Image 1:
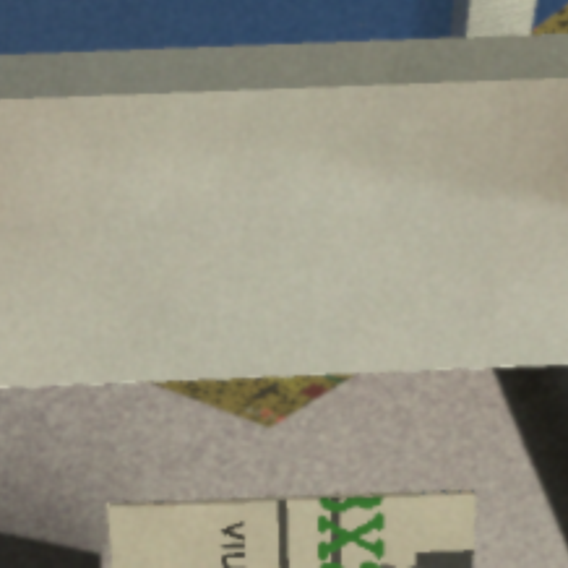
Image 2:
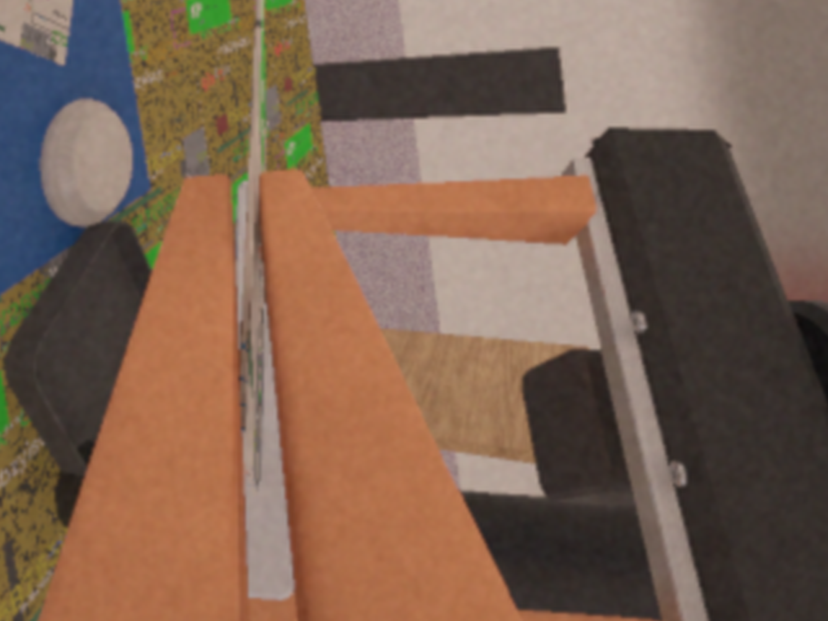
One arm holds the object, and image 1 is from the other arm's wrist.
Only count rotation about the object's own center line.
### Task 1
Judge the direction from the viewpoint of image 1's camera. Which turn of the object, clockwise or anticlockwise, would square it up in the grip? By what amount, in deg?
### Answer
6 degrees clockwise

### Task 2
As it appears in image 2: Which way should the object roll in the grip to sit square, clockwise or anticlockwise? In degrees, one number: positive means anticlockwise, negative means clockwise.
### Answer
6

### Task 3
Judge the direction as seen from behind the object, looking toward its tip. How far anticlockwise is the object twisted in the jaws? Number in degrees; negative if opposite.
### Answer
-6
